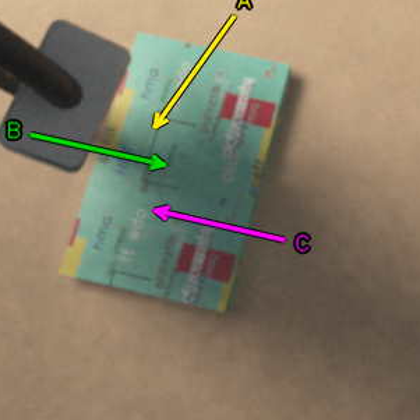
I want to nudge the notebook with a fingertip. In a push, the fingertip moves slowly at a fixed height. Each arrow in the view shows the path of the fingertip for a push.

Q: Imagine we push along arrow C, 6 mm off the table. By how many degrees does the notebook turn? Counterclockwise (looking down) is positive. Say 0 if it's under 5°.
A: -28
